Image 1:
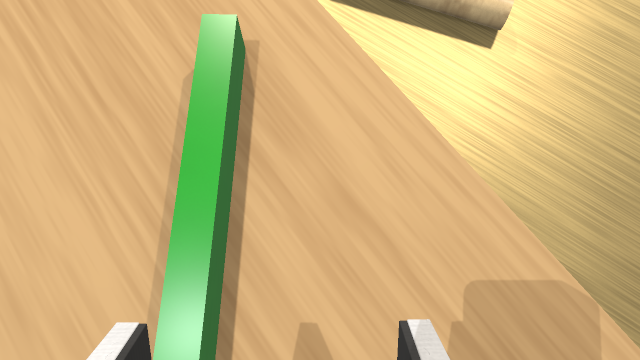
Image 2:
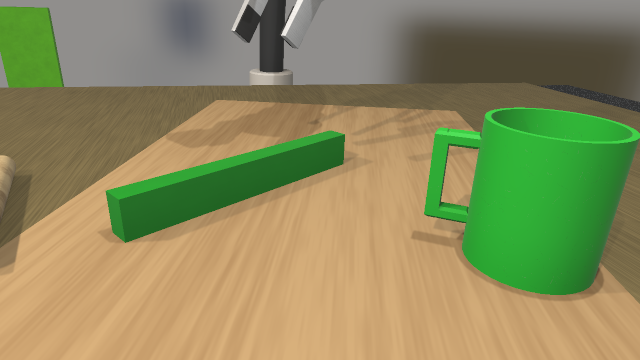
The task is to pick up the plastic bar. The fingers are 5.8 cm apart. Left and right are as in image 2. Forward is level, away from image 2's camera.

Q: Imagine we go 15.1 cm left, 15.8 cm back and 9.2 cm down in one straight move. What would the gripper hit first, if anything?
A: Nothing
